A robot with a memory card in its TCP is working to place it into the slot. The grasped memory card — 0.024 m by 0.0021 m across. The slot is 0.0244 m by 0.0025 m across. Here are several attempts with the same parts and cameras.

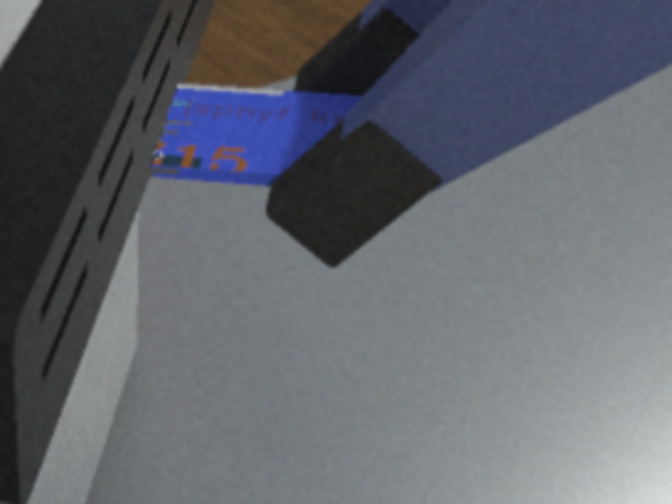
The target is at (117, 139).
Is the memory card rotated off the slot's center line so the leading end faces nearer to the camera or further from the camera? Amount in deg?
0°

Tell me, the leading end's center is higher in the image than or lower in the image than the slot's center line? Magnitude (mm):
higher, 2 mm

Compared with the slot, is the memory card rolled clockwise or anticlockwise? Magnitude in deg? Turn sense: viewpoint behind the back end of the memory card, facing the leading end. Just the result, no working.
0°

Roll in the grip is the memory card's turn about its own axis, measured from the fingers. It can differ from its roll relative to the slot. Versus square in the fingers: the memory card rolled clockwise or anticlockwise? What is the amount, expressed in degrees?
0°
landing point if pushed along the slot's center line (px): (119, 123)
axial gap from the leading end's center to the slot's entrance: 7 mm

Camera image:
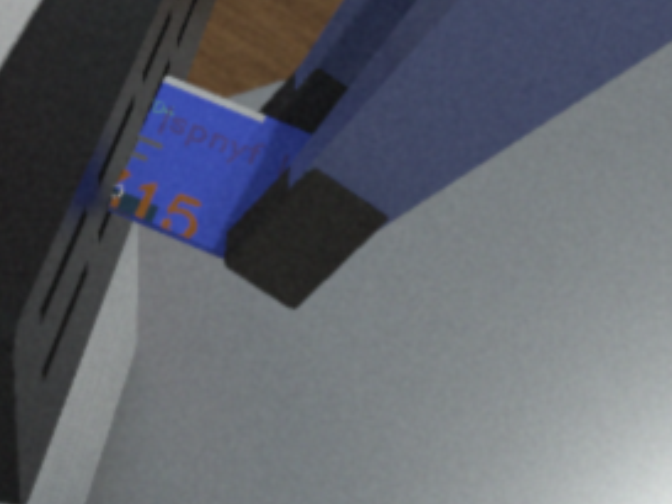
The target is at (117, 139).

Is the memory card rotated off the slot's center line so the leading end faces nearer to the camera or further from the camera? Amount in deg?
nearer, 6°

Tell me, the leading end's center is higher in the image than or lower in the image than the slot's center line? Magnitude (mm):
0 mm

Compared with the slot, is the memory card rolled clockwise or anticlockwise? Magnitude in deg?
anticlockwise, 28°

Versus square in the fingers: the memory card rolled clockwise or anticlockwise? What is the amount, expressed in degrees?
anticlockwise, 30°
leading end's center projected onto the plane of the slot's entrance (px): (119, 138)
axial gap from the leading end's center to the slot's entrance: 3 mm

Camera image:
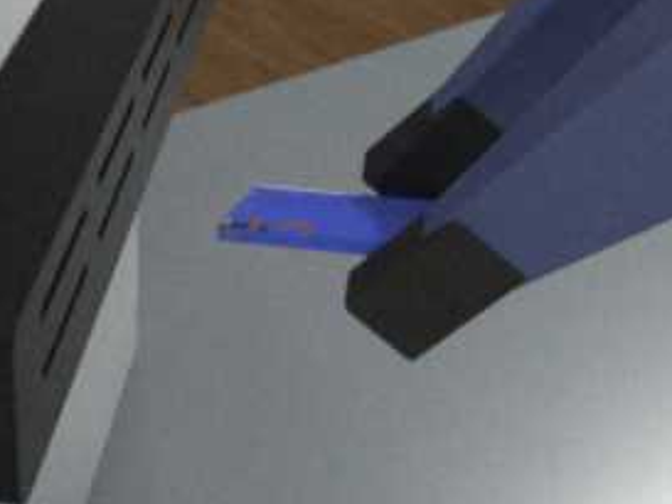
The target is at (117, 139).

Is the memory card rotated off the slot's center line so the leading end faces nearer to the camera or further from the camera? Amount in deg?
further, 8°

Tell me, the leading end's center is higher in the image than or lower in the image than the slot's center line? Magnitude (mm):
lower, 9 mm

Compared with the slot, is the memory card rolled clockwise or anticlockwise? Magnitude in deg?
clockwise, 17°

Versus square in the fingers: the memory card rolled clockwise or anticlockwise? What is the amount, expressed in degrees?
clockwise, 18°
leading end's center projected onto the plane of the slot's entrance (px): (116, 195)
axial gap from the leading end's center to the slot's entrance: 18 mm

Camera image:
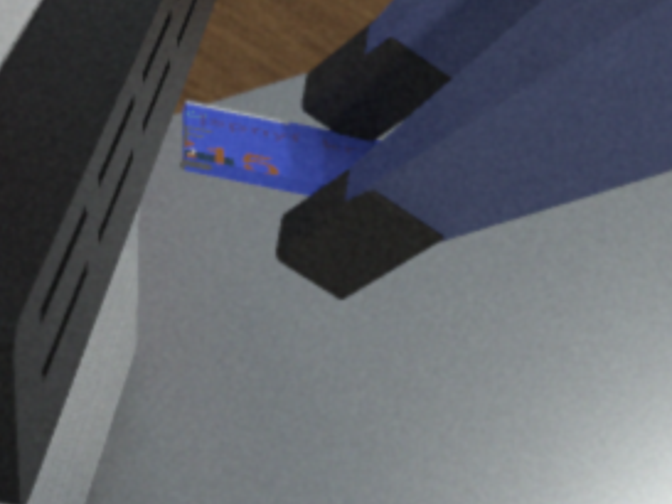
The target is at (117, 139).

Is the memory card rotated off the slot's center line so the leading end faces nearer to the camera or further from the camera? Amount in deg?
nearer, 12°

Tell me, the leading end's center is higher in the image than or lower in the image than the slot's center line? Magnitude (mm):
higher, 2 mm

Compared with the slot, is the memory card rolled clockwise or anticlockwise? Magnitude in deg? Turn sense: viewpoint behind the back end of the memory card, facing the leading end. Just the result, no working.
clockwise, 11°

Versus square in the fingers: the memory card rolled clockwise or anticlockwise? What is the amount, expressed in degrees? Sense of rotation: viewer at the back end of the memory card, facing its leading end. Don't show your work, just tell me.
clockwise, 27°
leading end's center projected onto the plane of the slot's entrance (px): (118, 126)
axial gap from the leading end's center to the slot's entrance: 10 mm

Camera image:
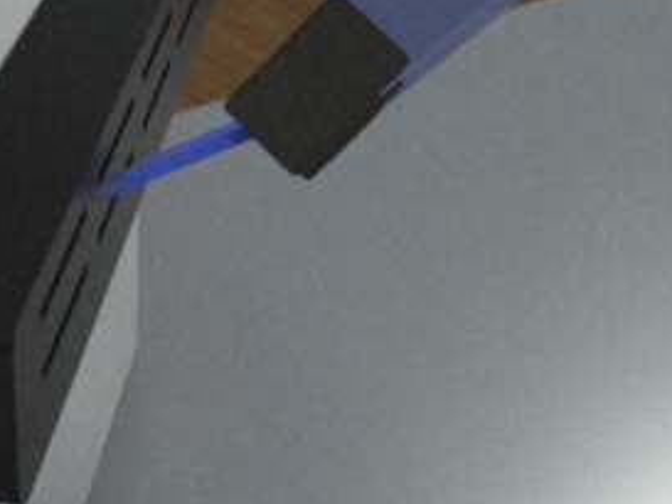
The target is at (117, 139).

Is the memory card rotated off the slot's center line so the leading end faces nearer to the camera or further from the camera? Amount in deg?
further, 17°

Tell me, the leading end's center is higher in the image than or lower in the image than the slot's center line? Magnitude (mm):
lower, 5 mm

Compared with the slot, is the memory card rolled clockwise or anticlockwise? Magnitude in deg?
clockwise, 21°

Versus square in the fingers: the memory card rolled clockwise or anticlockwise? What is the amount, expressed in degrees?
anticlockwise, 8°
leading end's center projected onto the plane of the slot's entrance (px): (111, 174)
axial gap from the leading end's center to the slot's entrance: 3 mm

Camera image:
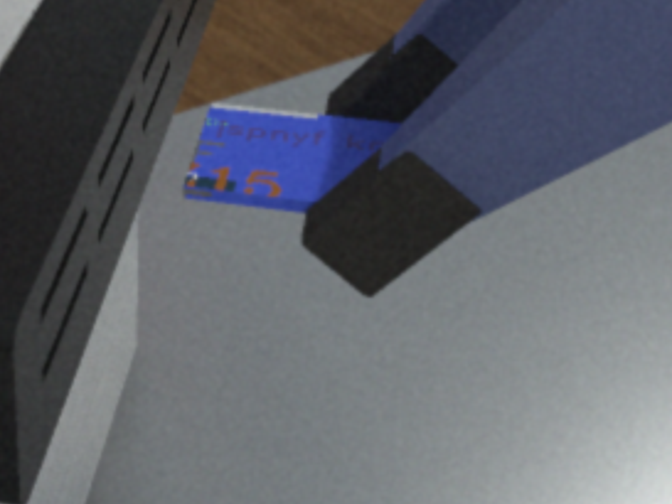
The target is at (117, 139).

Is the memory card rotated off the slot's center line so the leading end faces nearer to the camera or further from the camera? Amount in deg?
0°

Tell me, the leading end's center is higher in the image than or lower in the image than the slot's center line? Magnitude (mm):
0 mm

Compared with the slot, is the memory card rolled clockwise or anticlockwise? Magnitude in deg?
0°

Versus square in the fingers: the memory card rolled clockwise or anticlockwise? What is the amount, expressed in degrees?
0°
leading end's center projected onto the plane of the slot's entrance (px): (117, 139)
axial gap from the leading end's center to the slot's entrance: 12 mm
